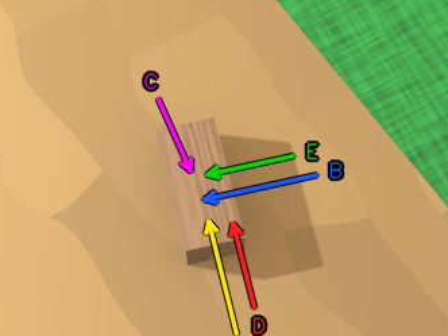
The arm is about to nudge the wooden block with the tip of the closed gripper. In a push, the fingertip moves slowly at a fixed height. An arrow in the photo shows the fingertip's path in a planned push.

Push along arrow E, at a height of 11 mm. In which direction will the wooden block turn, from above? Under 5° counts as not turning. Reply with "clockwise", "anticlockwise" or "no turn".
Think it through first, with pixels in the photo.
The push goes from [293, 156] to [207, 174].
In the photo, it goes mostly left.
The center of mass is at [200, 190].
The push's line passes above the center of mass.
Pushing left, above the center of mass, turns it counterclockwise.
Answer: anticlockwise
